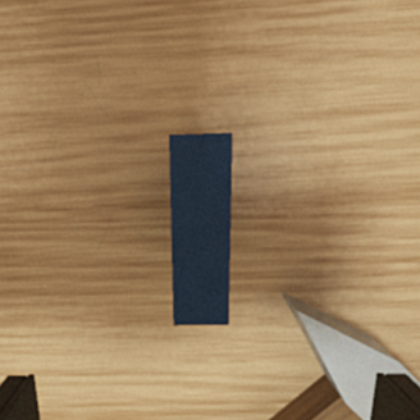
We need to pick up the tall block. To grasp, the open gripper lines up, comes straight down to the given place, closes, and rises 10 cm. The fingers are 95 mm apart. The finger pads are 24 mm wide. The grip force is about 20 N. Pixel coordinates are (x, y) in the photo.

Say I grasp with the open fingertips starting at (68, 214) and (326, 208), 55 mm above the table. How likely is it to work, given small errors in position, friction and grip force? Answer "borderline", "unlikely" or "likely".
likely
